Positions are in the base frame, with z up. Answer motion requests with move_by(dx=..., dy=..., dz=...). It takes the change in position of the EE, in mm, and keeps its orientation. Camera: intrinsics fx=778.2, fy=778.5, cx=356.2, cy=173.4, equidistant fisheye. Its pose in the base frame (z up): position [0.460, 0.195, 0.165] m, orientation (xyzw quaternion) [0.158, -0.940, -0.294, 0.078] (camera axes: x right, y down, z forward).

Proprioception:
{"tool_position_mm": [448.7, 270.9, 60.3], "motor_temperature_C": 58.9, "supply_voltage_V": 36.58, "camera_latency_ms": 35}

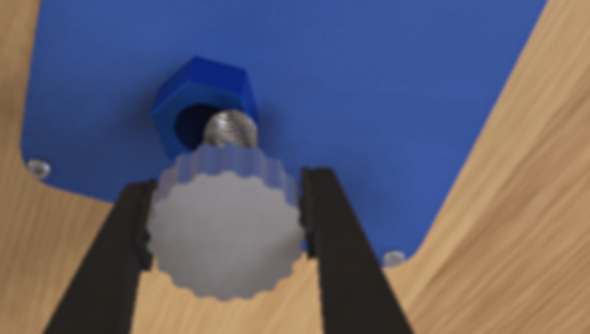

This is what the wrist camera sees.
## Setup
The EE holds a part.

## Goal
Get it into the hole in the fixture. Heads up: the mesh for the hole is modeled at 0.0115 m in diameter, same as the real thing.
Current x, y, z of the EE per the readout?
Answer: [448.7, 270.9, 60.3]

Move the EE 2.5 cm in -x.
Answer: move_by(dx=-25.0, dy=0.0, dz=0.0)

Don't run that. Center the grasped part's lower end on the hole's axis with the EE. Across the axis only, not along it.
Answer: move_by(dx=5.2, dy=2.4, dz=0.0)
